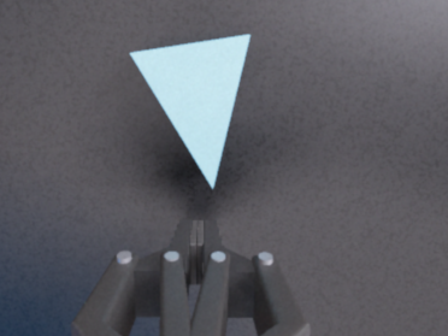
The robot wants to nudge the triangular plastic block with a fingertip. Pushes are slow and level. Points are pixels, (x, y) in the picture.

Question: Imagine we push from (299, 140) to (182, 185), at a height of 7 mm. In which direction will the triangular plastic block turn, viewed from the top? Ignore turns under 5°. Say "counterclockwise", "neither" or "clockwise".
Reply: clockwise
